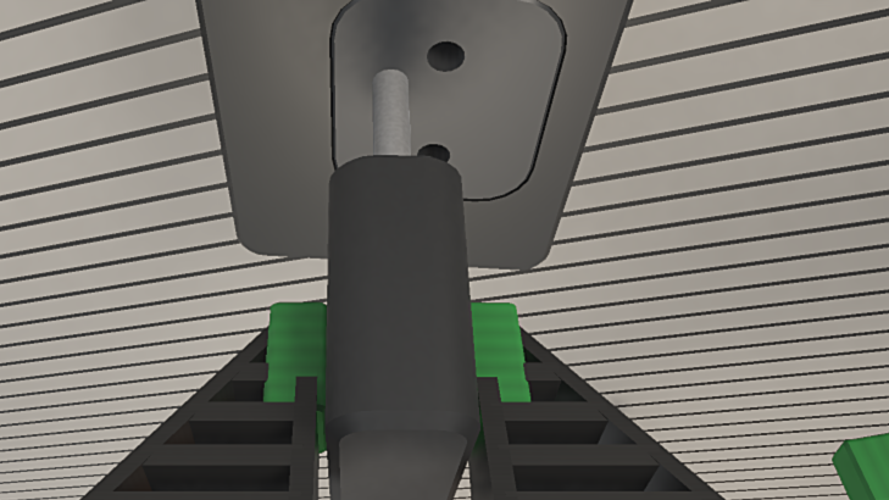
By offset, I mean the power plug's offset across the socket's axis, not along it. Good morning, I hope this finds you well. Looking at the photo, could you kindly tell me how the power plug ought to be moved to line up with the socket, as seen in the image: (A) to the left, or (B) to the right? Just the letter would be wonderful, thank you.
B
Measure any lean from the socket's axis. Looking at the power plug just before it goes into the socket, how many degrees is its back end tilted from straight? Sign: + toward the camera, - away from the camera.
-5°
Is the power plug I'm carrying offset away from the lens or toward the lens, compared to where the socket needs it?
It's offset toward the lens.
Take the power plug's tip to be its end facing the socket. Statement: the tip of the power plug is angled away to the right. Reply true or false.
false
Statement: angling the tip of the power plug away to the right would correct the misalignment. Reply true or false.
true
